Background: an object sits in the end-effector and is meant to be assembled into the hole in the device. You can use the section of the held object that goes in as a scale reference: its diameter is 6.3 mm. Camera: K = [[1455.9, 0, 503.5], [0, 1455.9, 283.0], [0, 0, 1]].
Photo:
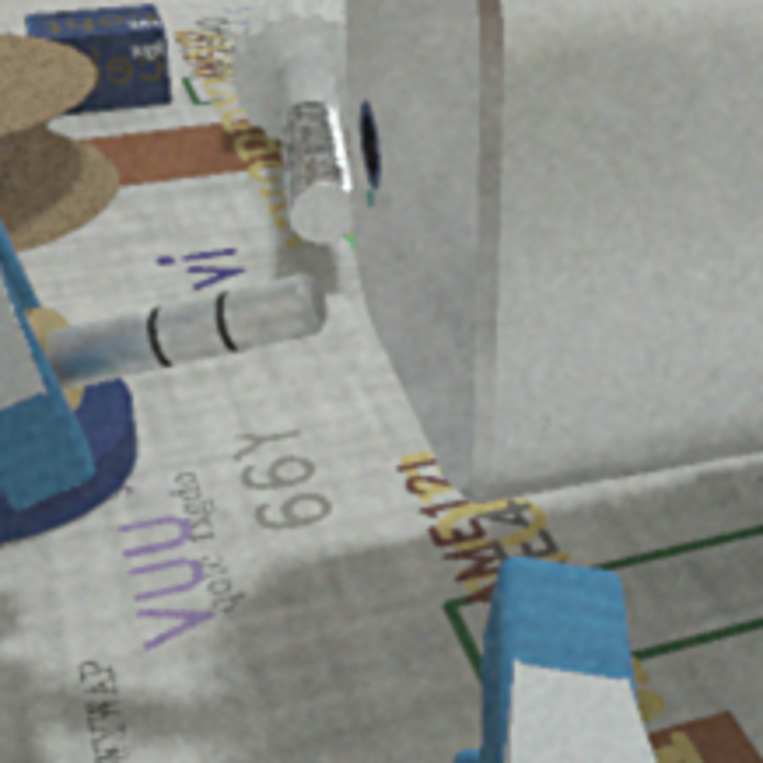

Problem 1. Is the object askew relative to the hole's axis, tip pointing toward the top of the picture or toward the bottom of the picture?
Up
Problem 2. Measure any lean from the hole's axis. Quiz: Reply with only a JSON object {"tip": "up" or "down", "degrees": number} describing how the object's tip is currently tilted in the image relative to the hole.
{"tip": "up", "degrees": 6}
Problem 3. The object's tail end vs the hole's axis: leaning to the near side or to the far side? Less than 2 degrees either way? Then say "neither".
Far side
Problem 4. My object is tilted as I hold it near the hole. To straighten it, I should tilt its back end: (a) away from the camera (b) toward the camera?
b
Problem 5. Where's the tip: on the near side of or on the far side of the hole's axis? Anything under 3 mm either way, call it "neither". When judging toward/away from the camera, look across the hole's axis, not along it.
Near side
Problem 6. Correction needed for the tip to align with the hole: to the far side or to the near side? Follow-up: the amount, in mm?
Far side, 7.9 mm
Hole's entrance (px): [370, 145]
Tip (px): [319, 302]
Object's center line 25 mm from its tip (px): [97, 351]
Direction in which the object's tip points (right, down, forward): [0.96, -0.21, -0.20]
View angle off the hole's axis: 78 degrees
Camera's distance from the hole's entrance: 15.8 cm
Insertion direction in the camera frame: [0.95, -0.13, 0.28]
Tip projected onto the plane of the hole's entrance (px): [404, 290]
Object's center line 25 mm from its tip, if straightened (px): [63, 338]
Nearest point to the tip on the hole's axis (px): [287, 154]
